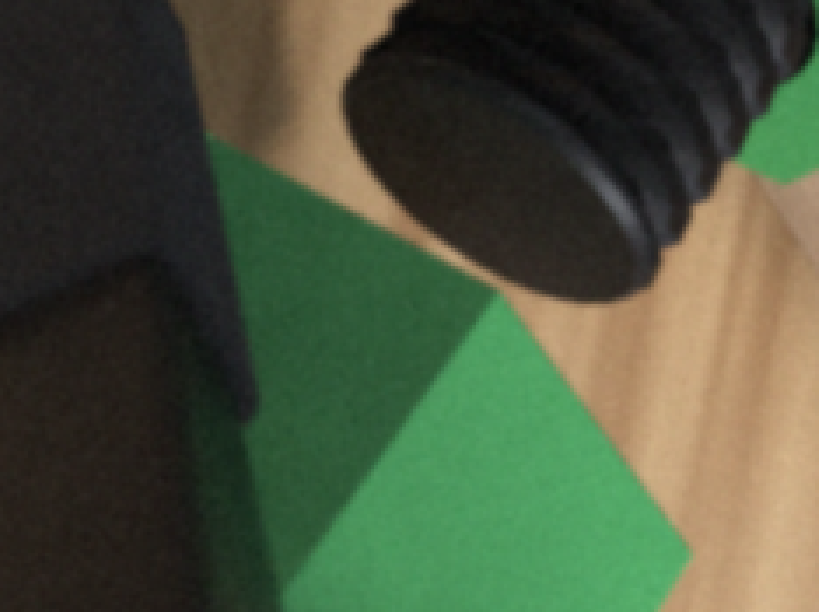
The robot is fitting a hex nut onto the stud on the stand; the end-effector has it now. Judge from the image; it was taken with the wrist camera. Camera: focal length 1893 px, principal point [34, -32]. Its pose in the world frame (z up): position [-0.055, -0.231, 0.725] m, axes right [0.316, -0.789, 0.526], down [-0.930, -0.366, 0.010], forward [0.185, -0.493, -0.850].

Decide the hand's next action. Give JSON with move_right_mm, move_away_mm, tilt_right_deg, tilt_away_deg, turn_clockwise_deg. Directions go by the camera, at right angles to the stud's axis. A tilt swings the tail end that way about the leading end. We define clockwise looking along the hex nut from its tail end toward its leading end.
{"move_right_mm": 0.0, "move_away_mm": 0.2, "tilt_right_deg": 0, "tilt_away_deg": 0, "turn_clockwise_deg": 0}
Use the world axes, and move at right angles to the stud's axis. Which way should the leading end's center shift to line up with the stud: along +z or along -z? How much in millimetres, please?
-z, 0.2 mm
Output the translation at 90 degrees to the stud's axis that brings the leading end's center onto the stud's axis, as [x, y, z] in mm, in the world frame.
[-0.1, -0.1, -0.2]
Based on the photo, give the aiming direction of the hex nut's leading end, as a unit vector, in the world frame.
[0.91, -0.43, 0.01]
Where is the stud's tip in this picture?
[483, 191]
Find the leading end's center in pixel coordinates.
[363, 356]
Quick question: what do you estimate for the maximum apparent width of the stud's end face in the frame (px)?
342 px
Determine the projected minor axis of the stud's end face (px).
143 px
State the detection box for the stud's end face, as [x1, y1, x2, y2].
[343, 74, 635, 303]
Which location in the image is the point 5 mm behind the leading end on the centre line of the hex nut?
[308, 431]
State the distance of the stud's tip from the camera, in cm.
10.7 cm
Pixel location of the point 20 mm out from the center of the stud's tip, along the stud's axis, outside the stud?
[272, 480]
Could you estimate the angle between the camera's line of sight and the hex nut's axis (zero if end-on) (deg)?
71 degrees
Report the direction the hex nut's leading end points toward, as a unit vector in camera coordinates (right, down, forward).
[0.62, -0.69, 0.37]
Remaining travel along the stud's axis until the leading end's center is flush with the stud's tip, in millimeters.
11.9 mm
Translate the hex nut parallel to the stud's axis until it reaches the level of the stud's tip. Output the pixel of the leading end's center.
[485, 190]
